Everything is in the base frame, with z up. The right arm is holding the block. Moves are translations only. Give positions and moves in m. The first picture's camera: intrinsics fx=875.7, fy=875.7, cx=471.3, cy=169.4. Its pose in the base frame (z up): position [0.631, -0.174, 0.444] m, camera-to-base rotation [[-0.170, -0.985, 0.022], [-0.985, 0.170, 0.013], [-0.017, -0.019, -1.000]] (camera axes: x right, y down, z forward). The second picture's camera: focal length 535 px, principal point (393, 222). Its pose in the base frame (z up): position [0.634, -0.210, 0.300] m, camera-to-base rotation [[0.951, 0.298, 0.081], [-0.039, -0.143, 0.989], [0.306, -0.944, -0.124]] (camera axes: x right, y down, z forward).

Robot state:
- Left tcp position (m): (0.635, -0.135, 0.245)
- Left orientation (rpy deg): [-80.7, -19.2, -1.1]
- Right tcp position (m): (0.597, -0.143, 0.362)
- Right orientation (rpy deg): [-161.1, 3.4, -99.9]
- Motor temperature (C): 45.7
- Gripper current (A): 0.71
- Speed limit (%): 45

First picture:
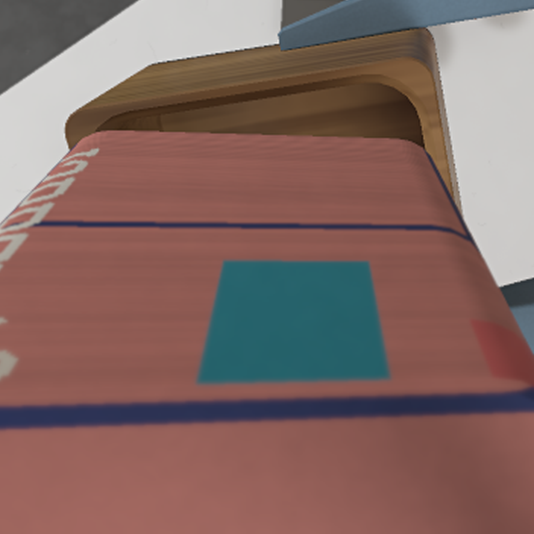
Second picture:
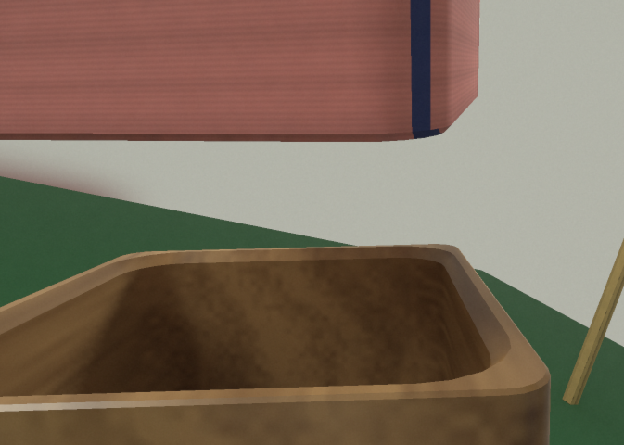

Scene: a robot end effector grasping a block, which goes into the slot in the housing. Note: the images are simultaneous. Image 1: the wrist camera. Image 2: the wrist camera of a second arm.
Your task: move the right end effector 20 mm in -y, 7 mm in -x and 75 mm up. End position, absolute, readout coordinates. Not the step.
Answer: (0.590, -0.163, 0.437)
